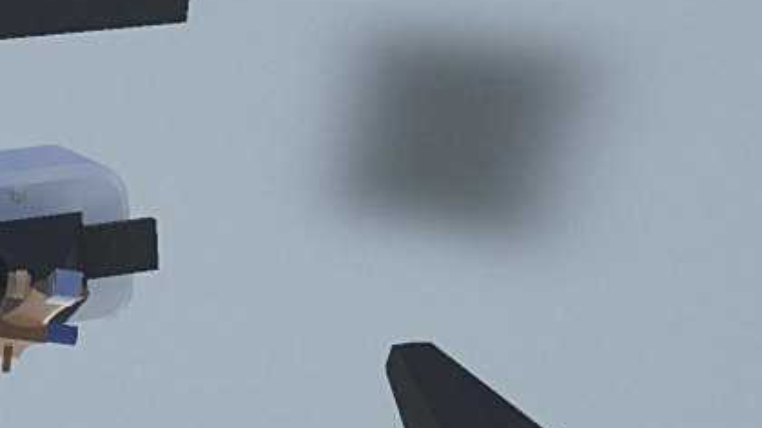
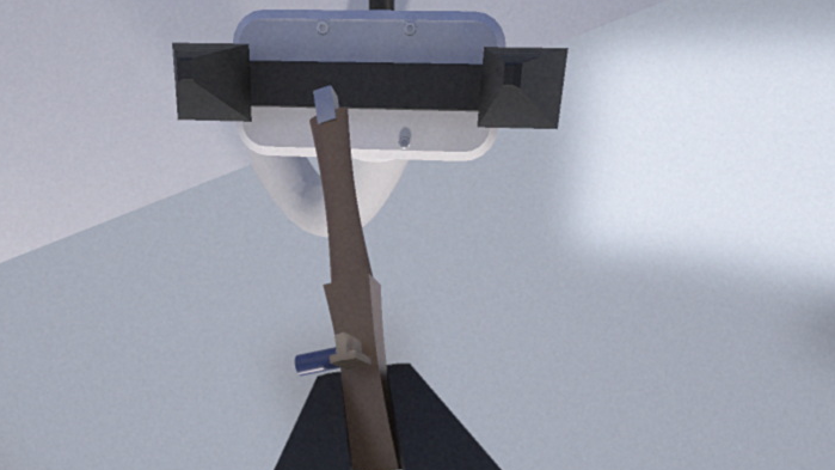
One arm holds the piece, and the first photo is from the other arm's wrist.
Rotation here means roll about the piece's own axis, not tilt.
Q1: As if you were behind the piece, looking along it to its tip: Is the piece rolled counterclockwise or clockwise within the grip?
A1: counterclockwise

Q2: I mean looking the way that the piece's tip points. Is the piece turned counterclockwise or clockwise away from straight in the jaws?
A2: counterclockwise

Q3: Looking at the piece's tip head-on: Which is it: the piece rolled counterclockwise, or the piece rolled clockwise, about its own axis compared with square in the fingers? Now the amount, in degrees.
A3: 16° clockwise

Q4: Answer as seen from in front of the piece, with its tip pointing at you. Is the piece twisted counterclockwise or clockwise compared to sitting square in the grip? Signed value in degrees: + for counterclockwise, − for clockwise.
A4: -16

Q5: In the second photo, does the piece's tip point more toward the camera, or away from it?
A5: away
